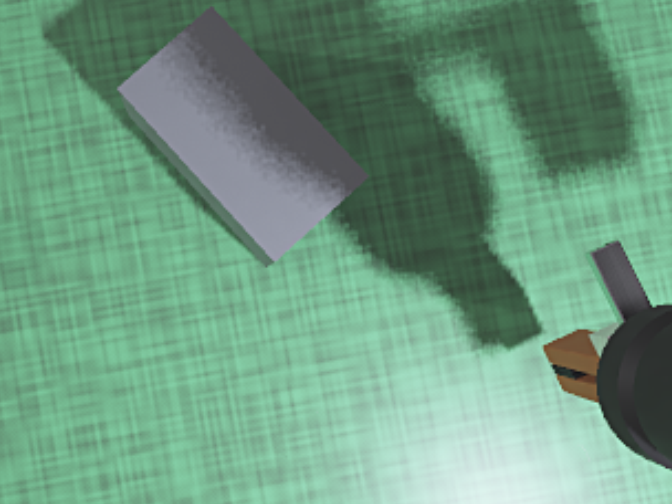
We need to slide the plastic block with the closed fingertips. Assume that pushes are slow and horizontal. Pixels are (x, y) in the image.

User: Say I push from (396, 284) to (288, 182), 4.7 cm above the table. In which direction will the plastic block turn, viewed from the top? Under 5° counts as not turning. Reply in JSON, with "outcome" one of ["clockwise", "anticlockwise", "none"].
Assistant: {"outcome": "none"}
